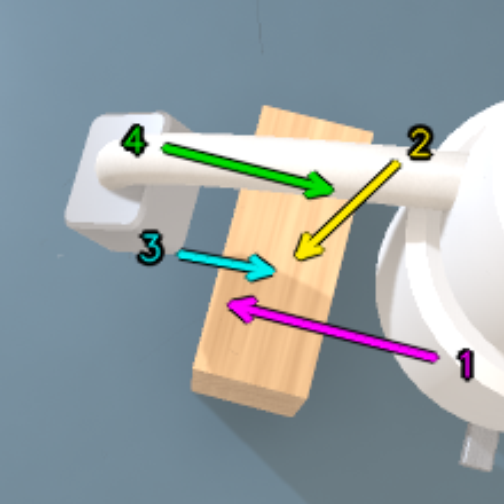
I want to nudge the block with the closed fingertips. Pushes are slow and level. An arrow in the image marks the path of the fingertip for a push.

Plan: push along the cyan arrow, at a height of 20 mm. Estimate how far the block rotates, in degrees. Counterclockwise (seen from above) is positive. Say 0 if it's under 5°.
0
